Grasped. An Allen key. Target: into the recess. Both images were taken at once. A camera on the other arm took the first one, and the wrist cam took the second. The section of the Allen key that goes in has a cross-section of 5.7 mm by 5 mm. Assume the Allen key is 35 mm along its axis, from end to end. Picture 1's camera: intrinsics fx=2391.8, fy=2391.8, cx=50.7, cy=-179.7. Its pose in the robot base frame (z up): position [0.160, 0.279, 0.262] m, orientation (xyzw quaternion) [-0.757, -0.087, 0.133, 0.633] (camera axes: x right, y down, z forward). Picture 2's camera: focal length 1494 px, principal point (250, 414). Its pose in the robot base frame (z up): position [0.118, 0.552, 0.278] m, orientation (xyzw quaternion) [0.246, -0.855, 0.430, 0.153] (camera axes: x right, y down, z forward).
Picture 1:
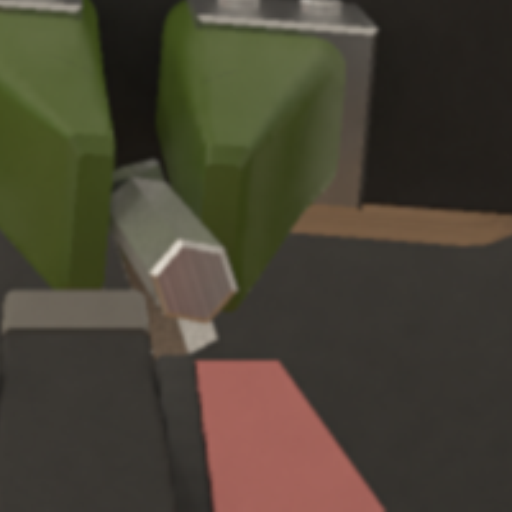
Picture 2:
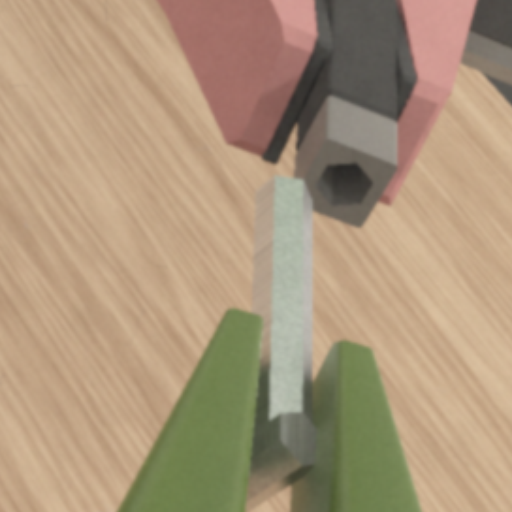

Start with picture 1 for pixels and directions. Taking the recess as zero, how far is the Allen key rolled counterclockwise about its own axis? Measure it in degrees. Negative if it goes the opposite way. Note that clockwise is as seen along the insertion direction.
-18

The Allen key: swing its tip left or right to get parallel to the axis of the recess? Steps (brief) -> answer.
Tip at (194, 282)
30 mm back along its center line: (141, 211)
If it were straight, that would be at (170, 180)
The difference has a component of 33.1 px left
At about 13.08 px/mm, that's 33.1 / 13.08 = 2.5 mm
Its tail end leans asin(2.5 / 30) = 5° that way, so its tip points right
So: Left

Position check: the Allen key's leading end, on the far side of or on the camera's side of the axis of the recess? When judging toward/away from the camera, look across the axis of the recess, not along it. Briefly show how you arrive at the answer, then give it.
Picture 1: tip at (194, 282), recess at (74, 366)
Picture 2: tip at (283, 193), recess at (344, 184)
Let g be the gap along the axis, d the offset away from picture 1's camera, and s the offset to the right in picture 1
s ≈ 8.0 mm
In picture 1 it looks 5.0 mm out along the axis: 0.29 g - 0.95 d + 0.09 s = 5.0
In picture 2 it looks 1.0 mm out along the axis: 0.6 g + 0.68 d - 0.41 s = 1.0
Solving: g = 9.1 mm, d = -1.7 mm
So: Camera's side

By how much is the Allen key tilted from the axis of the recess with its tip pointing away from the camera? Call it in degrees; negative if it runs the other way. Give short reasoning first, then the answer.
Tip at (194, 282)
30 mm back along its center line: (141, 211)
If it were straight, that would be at (170, 180)
The difference has a component of 27.3 px away from the camera
At about 12.9 px/mm, that's 27.3 / 12.9 = 2.1 mm
Its tail end leans asin(2.1 / 30) = 4° that way, so its tip points towards the camera
So: -4
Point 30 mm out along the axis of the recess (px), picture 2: (338, 382)
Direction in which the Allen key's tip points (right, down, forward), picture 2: [0.02, -0.78, 0.62]
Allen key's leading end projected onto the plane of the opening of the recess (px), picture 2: (288, 139)
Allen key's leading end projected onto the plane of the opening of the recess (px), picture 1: (203, 322)

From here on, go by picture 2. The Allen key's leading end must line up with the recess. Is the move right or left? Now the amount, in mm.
Right, 6.1 mm
